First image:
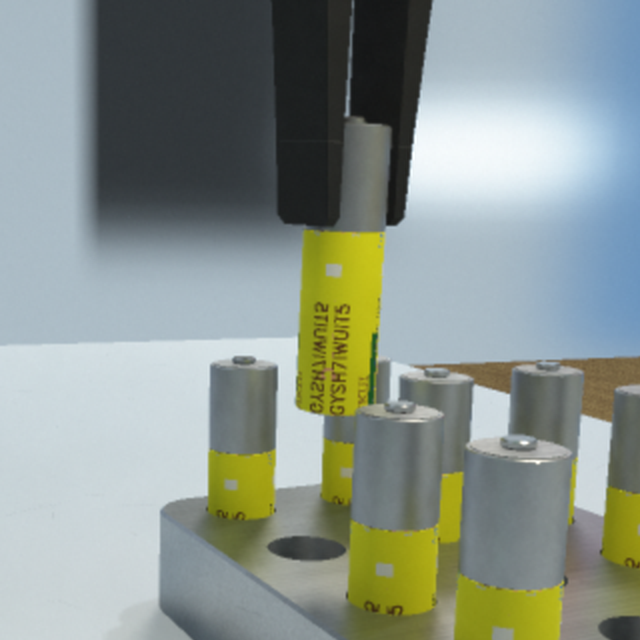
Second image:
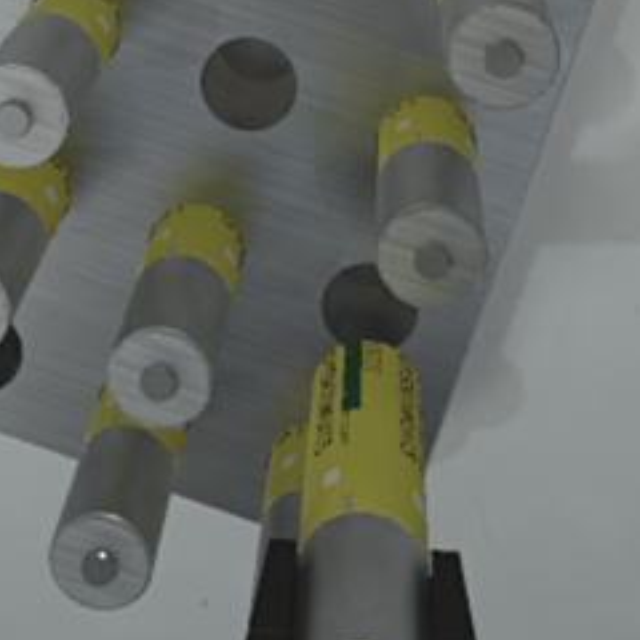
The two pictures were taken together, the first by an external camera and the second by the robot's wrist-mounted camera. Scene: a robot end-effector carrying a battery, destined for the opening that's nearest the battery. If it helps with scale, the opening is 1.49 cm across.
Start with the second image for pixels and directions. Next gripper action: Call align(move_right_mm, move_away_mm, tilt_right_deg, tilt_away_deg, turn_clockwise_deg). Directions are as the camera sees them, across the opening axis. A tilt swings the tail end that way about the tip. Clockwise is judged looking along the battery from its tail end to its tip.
align(0.0, 5.9, 0, 2, 0)
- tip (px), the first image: [334, 408]
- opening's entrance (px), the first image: [306, 548]
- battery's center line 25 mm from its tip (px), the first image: [342, 270]
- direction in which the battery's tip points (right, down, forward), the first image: [-0.03, 0.98, 0.20]
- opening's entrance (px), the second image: [369, 308]
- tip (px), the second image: [366, 390]
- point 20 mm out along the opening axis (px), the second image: [366, 393]
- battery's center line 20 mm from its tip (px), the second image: [364, 496]
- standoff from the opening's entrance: 28 mm
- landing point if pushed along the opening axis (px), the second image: [370, 272]
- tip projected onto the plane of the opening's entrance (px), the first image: [329, 556]

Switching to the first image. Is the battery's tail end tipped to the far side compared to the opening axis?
no

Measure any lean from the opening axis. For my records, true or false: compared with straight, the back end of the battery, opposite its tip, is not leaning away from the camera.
True
